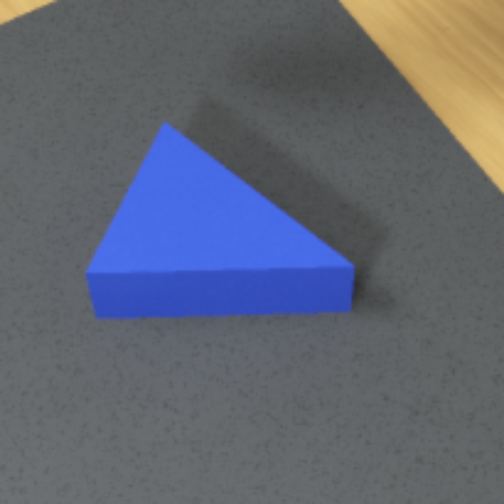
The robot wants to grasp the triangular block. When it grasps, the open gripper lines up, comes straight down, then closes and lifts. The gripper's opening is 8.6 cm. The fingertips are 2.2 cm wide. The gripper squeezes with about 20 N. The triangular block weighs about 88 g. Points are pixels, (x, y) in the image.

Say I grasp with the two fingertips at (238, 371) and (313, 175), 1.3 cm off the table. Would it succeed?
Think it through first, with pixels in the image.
Way in: clear.
The fingers overlap it by 2.0 cm from their tips.
Width at the pads: 3.1 cm
Once gripped, the pads press on it about 20° from head-on.
Weight: about 88 g
Center of mass: (203, 242), 2.8 cm horizontally from the middle of where it's gripped
The pads can hold that.
Answer: Yes
